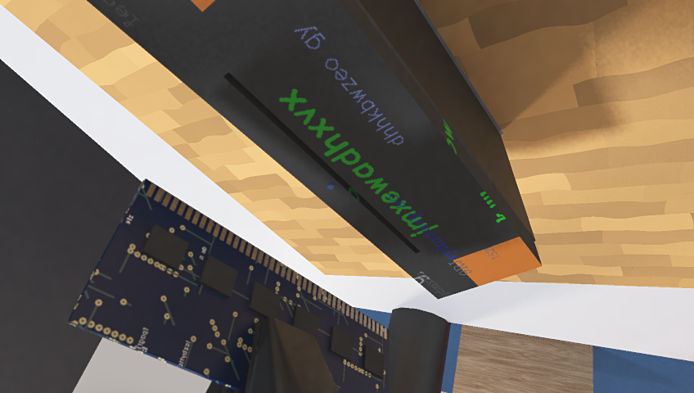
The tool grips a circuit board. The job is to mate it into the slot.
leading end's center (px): (287, 268)
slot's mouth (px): (340, 180)
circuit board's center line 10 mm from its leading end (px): (281, 300)
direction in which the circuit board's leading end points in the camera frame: [0.08, -0.73, 0.68]
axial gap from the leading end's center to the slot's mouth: 23.2 mm
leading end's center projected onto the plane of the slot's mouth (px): (296, 204)
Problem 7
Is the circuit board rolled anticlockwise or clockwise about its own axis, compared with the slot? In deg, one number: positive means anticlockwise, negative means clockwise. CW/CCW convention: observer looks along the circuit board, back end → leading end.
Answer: 5
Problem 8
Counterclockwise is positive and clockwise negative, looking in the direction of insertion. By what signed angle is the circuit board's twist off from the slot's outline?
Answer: +5°
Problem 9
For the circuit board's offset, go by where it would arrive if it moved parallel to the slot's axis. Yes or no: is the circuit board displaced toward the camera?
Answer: No
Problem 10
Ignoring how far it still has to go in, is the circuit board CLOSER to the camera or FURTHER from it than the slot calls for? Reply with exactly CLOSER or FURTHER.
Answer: FURTHER
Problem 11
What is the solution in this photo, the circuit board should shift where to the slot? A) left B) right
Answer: B
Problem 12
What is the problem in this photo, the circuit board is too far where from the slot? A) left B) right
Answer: A
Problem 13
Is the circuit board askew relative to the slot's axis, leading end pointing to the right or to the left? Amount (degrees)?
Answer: 3° right
